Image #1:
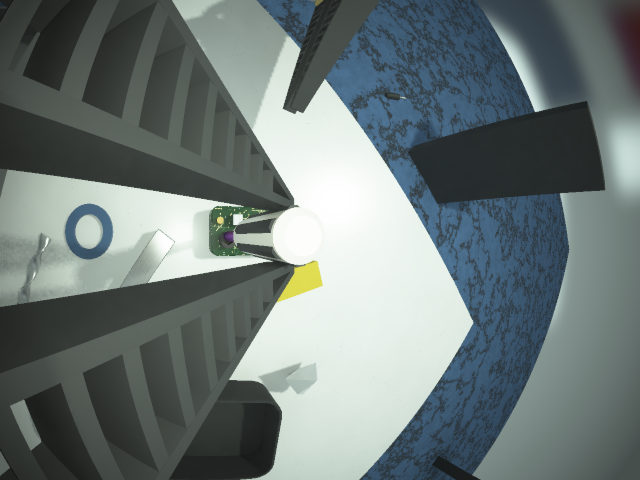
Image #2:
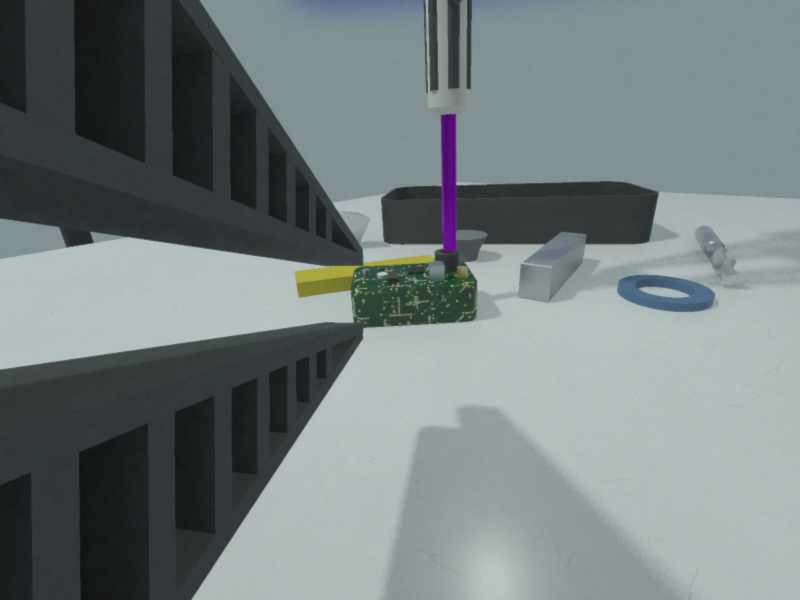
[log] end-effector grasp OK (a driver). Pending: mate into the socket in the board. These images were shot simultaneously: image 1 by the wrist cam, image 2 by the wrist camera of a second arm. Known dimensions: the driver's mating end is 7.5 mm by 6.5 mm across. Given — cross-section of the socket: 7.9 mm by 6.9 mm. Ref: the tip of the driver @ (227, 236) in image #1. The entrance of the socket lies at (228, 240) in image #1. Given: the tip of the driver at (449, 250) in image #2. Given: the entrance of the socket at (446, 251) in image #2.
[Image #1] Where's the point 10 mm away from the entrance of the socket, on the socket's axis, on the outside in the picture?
(230, 240)

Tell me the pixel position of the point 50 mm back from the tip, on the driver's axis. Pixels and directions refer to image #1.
(241, 236)

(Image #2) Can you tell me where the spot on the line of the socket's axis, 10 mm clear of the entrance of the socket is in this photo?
(446, 233)

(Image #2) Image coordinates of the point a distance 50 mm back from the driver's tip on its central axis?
(448, 153)

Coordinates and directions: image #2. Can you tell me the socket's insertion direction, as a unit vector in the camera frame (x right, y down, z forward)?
[0.04, 0.92, 0.38]

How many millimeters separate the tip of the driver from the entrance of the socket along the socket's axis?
1 mm

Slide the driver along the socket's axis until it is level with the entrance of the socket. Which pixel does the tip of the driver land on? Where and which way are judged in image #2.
(449, 252)

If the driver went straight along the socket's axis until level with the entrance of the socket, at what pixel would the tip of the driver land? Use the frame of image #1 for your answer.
(227, 236)

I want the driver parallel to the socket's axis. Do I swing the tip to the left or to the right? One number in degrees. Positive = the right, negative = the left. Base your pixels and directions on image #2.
-1

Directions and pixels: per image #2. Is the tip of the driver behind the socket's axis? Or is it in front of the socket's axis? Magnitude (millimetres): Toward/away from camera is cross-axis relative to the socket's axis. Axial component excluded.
in front, 3 mm

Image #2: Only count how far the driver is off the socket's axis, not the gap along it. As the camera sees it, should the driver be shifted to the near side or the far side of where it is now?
the far side

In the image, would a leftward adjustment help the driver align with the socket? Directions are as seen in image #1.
No

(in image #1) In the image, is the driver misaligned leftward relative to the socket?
Yes
